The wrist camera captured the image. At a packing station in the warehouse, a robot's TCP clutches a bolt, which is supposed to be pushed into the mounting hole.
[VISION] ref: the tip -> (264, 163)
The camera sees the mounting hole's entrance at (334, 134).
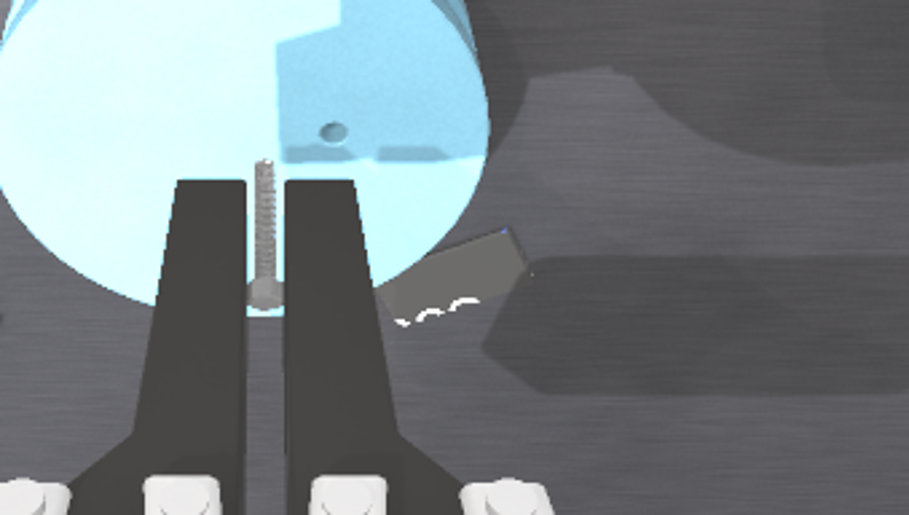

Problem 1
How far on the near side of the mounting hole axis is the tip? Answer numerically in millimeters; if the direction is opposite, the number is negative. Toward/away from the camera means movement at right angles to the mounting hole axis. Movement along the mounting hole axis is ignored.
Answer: 7.1
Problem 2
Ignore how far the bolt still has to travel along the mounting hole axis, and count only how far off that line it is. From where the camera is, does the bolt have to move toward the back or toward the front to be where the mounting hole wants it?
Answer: back
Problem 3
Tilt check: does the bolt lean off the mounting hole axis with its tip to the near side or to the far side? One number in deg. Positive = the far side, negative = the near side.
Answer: -18
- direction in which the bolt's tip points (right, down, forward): [-0.01, -0.89, 0.46]
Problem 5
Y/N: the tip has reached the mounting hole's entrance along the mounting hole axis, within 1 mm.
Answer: no
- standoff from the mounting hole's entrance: 14.4 mm
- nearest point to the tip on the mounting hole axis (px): (338, 198)
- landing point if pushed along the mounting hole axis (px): (264, 100)
